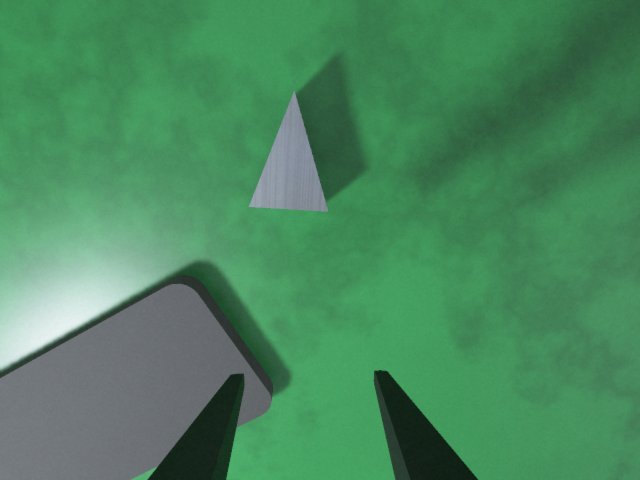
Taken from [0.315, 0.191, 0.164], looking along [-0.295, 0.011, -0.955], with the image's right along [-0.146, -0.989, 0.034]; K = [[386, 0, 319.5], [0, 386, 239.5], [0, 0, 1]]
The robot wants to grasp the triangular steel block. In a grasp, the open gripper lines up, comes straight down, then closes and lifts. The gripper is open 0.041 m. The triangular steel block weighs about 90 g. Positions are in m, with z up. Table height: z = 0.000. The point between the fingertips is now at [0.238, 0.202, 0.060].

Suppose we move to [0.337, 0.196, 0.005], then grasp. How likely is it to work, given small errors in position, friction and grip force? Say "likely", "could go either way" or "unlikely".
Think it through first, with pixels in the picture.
Open fingertips: [230, 60] and [339, 61]
Their height above the table: 0.005 m
Way in: clear.
Between the pads: nothing. They close 0.009 m to the side of it.
Answer: unlikely
